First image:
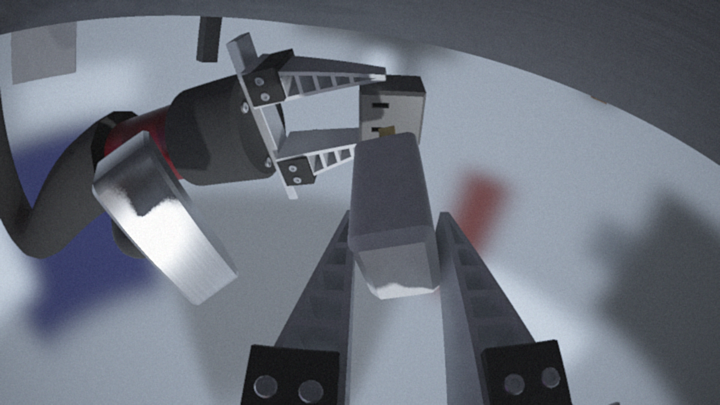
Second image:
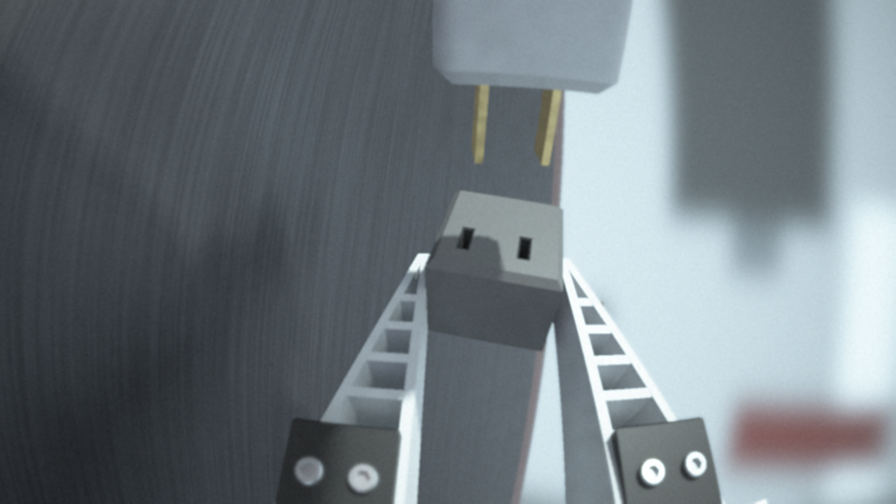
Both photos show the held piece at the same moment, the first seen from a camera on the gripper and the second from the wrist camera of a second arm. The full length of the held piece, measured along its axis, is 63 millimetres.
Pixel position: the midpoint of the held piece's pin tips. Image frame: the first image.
(390, 141)
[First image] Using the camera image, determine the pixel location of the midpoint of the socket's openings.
(380, 117)
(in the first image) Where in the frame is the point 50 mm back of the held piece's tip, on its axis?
(397, 237)
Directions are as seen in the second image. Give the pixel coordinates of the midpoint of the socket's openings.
(495, 242)
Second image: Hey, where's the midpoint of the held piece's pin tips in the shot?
(509, 157)
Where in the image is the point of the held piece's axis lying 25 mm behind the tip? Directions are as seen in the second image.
(523, 28)
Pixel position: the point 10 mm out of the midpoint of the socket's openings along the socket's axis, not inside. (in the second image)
(500, 203)
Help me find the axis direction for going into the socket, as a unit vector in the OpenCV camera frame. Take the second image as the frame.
[-0.03, 0.76, 0.65]
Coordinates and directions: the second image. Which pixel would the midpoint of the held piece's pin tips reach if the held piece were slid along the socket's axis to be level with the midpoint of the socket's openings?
(499, 232)
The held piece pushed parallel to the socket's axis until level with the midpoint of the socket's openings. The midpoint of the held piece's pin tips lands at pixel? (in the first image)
(388, 118)
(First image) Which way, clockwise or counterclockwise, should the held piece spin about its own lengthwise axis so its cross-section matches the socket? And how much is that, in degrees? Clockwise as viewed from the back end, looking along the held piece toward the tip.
Clockwise, 16°
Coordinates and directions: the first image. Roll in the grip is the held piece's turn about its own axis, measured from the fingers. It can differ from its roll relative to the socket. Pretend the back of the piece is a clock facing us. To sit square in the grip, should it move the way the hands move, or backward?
It should move the way the hands move, 16°.
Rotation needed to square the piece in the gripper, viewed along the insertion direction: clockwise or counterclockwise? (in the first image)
Clockwise
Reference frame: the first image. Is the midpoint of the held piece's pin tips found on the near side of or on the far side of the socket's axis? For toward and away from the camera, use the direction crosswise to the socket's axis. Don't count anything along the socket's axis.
Far side
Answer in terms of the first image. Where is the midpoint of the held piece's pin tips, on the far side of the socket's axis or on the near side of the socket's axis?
Far side
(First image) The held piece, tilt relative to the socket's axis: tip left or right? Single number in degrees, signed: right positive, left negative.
0
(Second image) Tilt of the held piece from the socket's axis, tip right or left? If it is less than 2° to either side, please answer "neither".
neither
